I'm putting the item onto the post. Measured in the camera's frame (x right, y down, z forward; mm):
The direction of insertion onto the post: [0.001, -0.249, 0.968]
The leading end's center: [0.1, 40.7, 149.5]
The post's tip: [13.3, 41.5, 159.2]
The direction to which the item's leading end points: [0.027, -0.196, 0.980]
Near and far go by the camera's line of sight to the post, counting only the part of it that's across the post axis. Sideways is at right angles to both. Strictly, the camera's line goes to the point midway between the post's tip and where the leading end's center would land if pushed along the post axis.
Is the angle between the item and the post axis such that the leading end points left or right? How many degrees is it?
right, 1.2°
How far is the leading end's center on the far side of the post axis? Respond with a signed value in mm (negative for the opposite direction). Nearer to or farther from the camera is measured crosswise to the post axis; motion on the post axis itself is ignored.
-4
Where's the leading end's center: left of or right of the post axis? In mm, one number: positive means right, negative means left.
-13
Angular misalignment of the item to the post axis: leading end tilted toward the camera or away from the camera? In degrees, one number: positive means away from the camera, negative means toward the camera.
3.3
